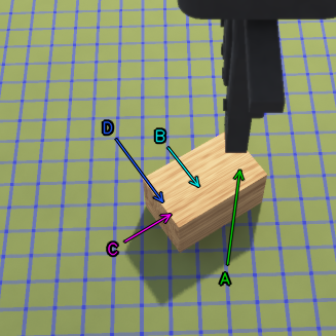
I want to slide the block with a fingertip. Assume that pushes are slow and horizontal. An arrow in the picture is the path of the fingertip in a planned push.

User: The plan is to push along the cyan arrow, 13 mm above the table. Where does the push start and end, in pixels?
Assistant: From (168, 147) to (198, 186)

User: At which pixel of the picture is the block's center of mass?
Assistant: (204, 190)

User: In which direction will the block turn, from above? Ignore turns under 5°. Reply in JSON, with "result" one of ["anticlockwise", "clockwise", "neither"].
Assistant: {"result": "neither"}
